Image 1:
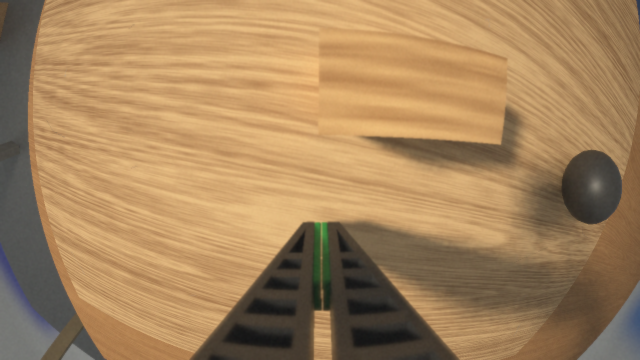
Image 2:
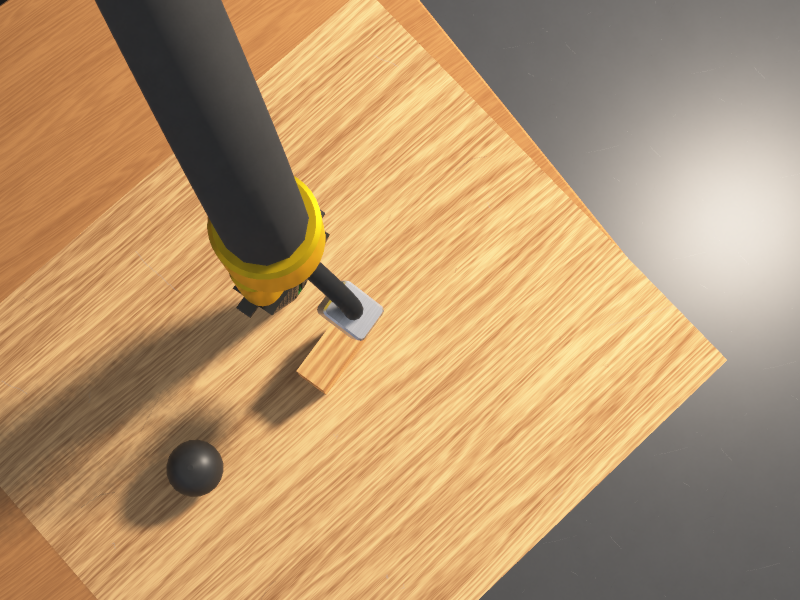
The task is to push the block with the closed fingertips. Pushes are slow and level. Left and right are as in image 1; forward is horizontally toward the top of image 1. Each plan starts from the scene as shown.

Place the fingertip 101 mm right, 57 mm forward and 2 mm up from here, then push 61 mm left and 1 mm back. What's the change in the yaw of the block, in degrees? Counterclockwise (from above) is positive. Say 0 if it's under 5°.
0

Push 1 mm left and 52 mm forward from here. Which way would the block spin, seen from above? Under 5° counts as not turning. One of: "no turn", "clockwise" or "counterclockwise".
clockwise

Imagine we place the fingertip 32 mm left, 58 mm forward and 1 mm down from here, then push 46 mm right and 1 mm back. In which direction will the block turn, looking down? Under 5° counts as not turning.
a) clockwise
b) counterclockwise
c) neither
c

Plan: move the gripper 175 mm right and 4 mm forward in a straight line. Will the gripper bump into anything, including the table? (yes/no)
yes

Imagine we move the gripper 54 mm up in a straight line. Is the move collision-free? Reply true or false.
true

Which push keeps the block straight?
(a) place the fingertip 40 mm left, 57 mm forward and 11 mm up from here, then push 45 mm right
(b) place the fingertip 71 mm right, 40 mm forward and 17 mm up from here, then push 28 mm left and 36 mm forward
(a)

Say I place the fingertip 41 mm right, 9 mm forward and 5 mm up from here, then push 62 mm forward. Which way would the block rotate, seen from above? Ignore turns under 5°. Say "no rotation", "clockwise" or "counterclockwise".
counterclockwise

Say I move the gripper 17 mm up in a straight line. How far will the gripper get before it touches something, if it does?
All the way
